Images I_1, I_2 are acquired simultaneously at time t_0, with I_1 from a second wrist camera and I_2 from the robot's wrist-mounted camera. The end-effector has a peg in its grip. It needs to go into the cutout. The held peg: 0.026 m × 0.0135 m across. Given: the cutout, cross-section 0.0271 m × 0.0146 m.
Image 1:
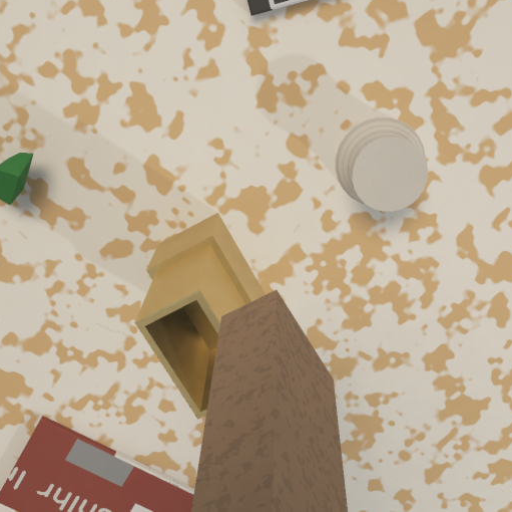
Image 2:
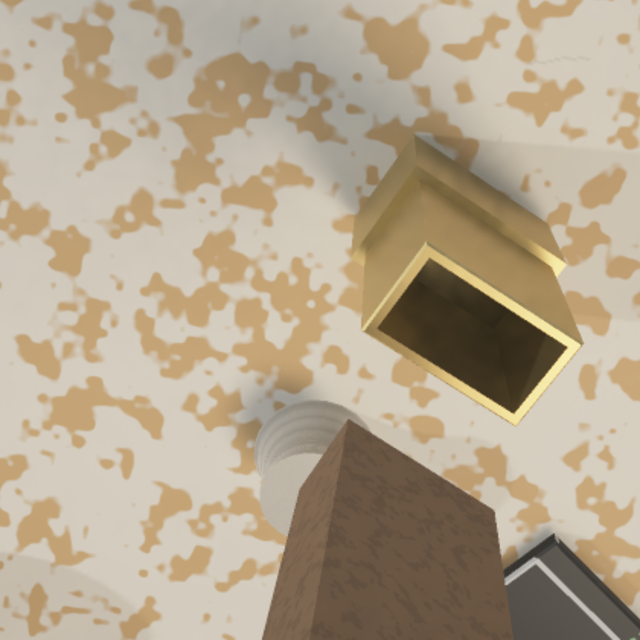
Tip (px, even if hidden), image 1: x=278, y=345
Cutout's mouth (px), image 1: x=198, y=357
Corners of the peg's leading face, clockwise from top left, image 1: x=229, y=315, x=274, y=293, x=325, y=374, x=282, y=393
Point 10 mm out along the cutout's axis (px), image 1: x=194, y=377
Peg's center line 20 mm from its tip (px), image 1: x=278, y=402
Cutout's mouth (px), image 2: x=472, y=337
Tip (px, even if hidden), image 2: x=397, y=496
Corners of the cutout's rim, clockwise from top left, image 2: x=429, y=257, x=568, y=347, x=513, y=414, x=376, y=328
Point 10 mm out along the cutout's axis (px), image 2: x=477, y=365
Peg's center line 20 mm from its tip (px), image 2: x=393, y=564
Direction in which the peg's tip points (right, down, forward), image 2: [0.04, -0.21, 0.98]
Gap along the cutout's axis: 15.8 mm
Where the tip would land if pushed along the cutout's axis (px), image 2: x=396, y=442
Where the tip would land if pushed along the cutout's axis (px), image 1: x=277, y=315
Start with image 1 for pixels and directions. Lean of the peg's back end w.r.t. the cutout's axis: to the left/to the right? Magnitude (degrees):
1° left
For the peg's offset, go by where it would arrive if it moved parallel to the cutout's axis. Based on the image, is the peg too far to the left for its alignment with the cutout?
No
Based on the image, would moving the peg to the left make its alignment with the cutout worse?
No
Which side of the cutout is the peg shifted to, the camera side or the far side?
The camera side, 12.7 mm.
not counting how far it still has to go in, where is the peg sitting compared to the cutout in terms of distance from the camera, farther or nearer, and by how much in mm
nearer, 12.7 mm
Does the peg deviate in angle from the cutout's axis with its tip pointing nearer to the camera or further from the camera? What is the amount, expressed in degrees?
7° nearer
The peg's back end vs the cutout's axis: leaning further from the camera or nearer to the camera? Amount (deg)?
7° further
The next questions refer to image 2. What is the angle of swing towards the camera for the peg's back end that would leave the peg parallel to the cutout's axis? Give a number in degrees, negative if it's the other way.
-7
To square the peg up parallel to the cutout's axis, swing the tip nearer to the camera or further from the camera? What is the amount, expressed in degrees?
7° nearer
